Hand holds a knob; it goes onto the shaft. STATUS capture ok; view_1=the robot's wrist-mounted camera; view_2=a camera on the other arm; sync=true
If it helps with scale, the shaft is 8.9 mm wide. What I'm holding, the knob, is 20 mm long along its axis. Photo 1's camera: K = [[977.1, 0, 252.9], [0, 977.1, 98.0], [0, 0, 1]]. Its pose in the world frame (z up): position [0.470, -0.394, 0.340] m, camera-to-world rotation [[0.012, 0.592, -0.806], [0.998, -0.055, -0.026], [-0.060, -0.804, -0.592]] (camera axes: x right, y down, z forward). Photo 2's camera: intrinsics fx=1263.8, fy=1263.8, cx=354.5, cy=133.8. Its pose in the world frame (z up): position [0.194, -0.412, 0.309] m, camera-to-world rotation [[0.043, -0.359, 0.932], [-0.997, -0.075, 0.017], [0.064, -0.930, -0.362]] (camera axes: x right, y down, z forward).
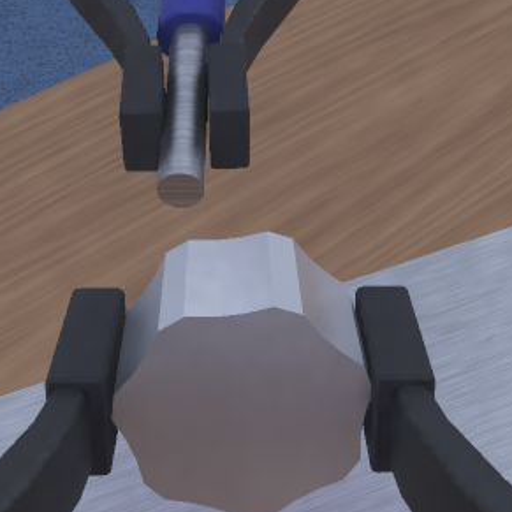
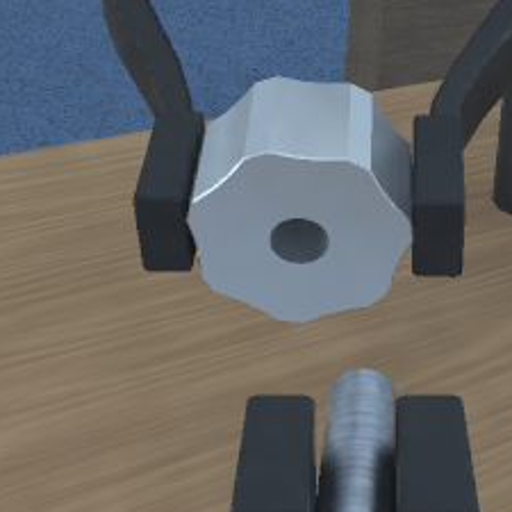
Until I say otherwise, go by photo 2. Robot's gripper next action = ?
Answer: Tilt the knob's tail end 3° right and 16° to the far side, pivoting on its leading end. Shift the knob 11.8 mm right and 4.0 mm to the far side. Then guide it straight on.
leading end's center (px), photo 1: [241, 329]
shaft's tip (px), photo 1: [180, 190]
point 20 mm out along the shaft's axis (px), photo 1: [175, 271]
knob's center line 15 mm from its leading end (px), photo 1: [243, 392]
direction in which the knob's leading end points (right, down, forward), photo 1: [-0.03, -0.37, 0.93]
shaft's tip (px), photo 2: [362, 399]
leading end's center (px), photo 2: [299, 241]
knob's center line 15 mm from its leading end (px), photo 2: [304, 181]
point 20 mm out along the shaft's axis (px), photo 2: [367, 325]
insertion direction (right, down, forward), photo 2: [-0.04, 0.33, -0.94]
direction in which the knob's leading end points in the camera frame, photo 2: [-0.02, 0.59, -0.81]
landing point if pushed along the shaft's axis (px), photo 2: [275, 360]
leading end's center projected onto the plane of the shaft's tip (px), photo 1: [240, 168]

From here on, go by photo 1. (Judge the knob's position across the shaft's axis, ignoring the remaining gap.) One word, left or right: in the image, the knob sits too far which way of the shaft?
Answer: right

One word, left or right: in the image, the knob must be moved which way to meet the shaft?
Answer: left
